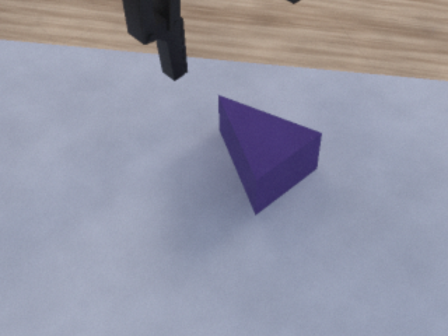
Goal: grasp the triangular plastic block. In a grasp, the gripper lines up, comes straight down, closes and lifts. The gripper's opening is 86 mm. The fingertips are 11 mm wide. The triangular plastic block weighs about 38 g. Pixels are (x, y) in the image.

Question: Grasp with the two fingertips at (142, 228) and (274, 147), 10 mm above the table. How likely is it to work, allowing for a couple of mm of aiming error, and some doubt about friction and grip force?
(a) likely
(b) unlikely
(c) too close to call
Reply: b
